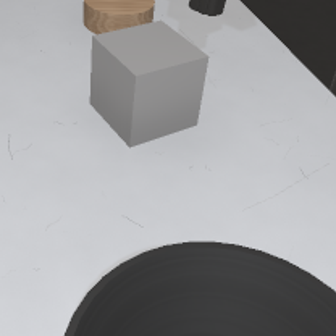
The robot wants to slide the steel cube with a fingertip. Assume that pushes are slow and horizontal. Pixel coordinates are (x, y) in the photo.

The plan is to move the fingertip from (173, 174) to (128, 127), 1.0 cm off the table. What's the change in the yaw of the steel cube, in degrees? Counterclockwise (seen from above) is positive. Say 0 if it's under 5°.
-30
